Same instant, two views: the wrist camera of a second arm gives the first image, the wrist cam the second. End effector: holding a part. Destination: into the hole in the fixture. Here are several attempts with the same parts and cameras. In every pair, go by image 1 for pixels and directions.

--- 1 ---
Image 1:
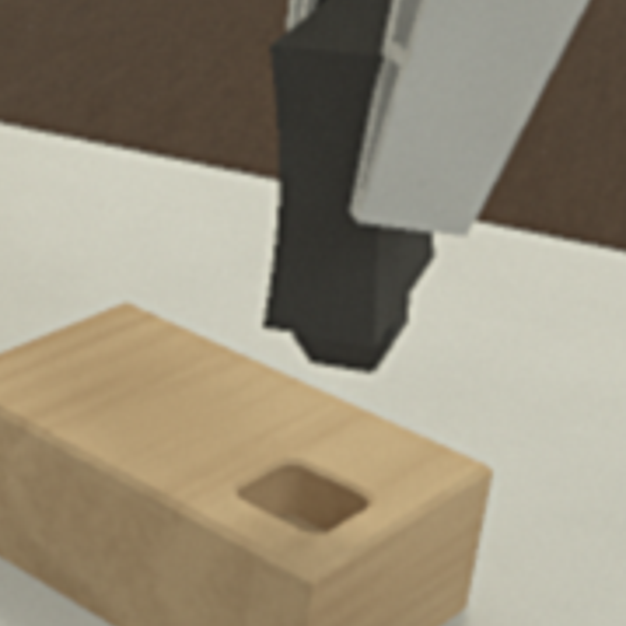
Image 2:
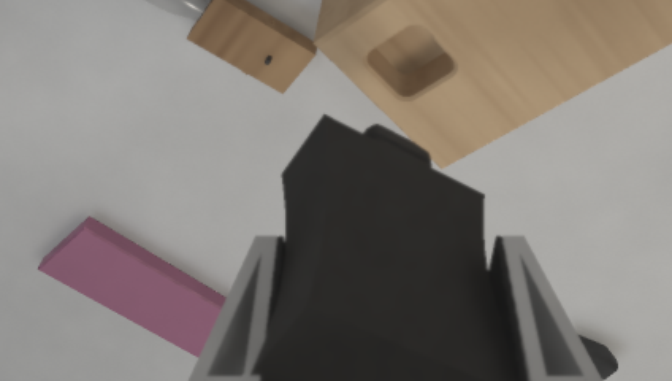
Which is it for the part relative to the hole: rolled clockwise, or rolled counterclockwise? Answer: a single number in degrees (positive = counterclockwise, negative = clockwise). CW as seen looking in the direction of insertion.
19
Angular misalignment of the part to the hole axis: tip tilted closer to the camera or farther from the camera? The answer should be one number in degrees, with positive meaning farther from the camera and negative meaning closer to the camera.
-1
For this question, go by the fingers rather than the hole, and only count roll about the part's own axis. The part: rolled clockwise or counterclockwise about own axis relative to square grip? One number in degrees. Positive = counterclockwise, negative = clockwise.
-32
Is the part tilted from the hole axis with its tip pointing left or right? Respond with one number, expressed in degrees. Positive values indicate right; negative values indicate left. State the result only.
6
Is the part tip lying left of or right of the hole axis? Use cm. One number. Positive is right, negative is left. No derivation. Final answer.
0.33
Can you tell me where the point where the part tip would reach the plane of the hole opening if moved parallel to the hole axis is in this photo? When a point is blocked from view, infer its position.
x=324, y=514
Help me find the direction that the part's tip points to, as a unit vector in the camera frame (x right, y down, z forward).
[0.03, 0.94, 0.35]

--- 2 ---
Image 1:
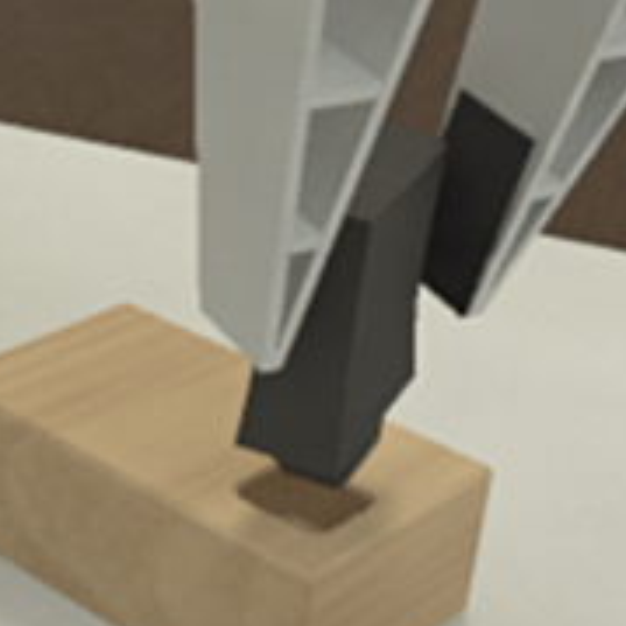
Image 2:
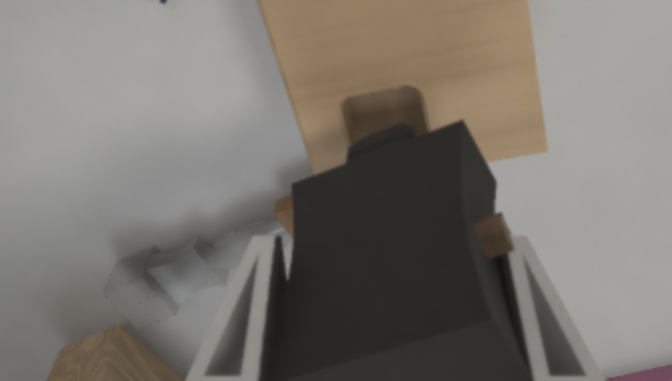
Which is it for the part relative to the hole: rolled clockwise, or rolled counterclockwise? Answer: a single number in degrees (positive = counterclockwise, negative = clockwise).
14
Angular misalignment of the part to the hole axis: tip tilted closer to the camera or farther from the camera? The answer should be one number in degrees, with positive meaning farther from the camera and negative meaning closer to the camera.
3
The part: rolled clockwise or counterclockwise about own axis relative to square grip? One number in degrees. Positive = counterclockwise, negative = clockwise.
27
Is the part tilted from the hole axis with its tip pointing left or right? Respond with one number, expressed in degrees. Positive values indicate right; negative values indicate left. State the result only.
1
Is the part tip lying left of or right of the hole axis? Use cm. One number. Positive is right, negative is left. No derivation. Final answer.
0.17
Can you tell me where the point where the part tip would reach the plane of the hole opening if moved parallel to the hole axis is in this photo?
x=315, y=495
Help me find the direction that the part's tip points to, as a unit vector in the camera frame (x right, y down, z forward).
[-0.03, 0.91, 0.42]
